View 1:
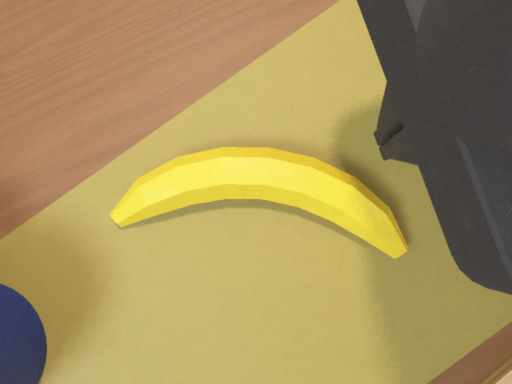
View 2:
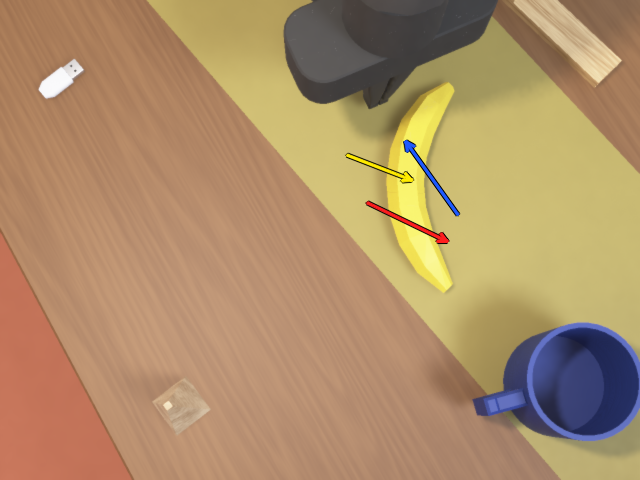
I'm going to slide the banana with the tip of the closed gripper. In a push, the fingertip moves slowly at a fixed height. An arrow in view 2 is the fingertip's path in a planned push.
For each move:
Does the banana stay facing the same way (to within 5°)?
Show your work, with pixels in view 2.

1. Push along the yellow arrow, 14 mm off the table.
Center of mass: [415, 182]
Path: [347, 155] to [411, 179]
The line of the push goes through the center of mass.
That leaves almost no lever to turn it.
Answer: Yes
